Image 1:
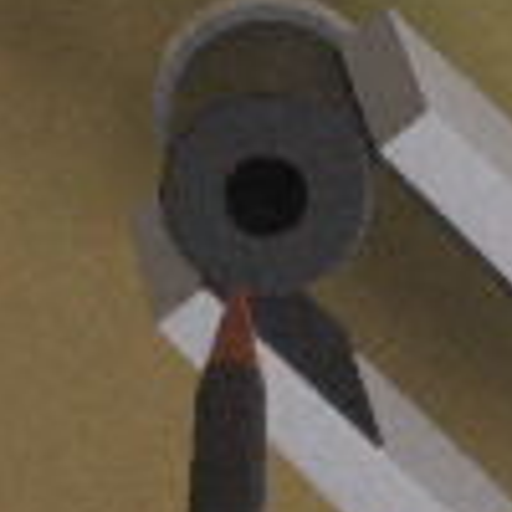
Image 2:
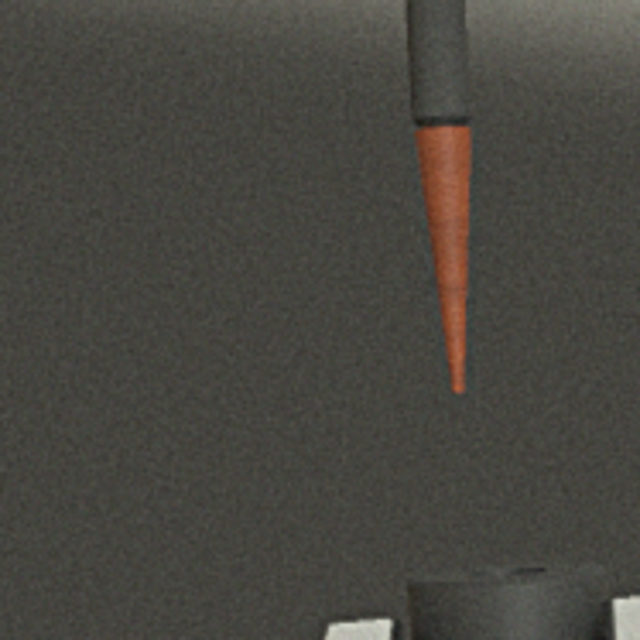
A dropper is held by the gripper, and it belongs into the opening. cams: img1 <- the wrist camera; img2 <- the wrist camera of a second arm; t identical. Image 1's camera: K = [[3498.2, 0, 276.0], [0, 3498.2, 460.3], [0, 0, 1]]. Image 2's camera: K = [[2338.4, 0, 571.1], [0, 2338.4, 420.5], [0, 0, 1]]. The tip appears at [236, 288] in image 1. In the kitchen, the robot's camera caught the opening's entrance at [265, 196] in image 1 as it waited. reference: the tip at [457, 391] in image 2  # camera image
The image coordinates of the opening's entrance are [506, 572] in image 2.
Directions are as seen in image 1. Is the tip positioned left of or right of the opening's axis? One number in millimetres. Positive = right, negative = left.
-2.1
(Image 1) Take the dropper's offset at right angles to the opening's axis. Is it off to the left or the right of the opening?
left
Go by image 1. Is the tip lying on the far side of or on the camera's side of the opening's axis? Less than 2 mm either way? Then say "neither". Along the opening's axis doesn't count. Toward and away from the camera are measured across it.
far side
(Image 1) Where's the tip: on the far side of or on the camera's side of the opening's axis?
far side
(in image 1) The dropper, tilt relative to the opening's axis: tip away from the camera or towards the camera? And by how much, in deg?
0 deg
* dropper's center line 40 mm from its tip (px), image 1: [227, 475]
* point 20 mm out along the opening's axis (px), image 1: [263, 272]
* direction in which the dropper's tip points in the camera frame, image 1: [0.01, -0.37, 0.93]
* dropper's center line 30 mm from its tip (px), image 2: [438, 53]
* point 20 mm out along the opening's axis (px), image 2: [493, 348]
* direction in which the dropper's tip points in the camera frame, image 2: [0.06, 1.00, 0.02]
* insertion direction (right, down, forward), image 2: [0.06, 1.00, 0.02]
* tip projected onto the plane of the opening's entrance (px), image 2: [468, 574]
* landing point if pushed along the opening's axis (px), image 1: [239, 225]
